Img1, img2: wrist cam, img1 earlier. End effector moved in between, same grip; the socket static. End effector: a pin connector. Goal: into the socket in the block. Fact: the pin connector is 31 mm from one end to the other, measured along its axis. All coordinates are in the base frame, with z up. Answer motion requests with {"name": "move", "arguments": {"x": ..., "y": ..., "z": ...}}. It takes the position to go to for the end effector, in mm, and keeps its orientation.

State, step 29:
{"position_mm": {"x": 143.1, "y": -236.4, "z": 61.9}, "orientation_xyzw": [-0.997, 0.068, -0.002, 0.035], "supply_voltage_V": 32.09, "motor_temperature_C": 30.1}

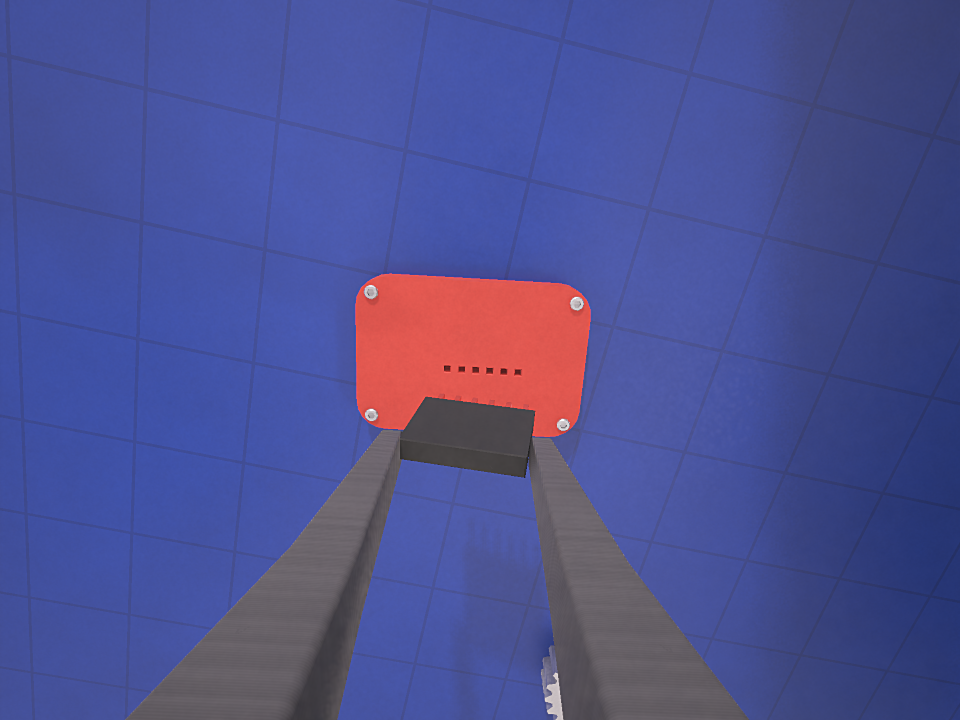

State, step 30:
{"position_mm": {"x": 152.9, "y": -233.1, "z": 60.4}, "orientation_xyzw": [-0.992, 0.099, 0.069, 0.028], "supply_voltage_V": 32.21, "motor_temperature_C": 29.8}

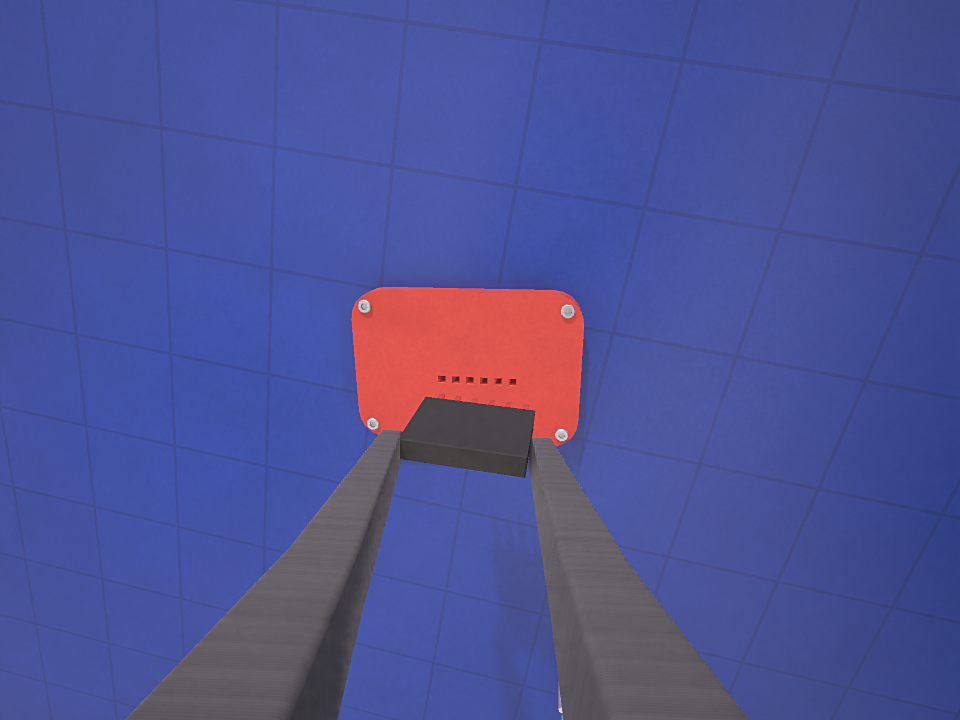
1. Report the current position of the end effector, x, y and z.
{"x": 152.9, "y": -233.1, "z": 60.4}
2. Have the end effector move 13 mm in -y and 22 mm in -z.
{"name": "move", "arguments": {"x": 152.9, "y": -246.1, "z": 38.4}}
